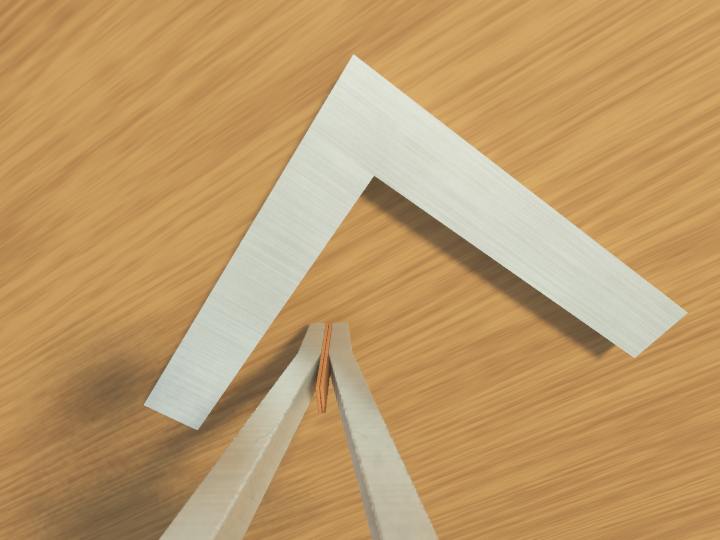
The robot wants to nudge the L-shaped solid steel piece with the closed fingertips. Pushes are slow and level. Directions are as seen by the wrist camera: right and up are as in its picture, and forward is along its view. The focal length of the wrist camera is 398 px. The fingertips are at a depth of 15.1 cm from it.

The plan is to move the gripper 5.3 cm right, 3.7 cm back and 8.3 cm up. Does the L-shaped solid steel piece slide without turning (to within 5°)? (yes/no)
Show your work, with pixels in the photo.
The push goes from (329, 334) to (505, 64).
In the photo, it goes mostly up.
The center of mass is at (381, 261).
The push's line passes through the center of mass.
Pushing up, through the center of mass, slides it with almost no turn.
Answer: yes
